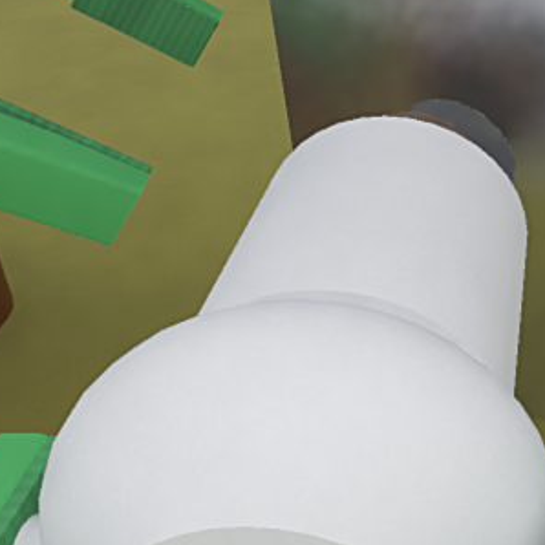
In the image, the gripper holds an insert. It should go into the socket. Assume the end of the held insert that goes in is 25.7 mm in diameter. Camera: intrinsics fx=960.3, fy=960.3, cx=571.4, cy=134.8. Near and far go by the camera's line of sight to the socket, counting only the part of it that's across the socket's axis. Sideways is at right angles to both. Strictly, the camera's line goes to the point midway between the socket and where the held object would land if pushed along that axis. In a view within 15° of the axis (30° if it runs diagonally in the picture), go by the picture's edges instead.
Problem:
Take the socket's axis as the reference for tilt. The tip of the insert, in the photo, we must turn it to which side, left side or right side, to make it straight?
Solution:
right
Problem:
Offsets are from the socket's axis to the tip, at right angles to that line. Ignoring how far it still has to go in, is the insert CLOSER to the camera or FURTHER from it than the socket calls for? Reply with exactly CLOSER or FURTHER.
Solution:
CLOSER
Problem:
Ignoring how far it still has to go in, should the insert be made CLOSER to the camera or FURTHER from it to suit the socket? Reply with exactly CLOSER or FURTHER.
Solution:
FURTHER
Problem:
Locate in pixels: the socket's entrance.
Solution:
[451, 161]
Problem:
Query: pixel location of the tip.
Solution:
[415, 169]
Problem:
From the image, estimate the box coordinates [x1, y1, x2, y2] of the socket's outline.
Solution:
[393, 103, 511, 216]
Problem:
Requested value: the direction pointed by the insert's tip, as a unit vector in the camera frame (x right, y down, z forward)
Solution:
[0.01, -0.47, 0.88]
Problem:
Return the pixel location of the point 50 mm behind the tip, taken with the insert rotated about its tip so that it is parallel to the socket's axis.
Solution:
[267, 333]
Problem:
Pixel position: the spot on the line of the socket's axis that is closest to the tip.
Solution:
[424, 193]
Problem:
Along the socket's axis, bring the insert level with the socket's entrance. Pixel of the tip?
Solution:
[443, 138]
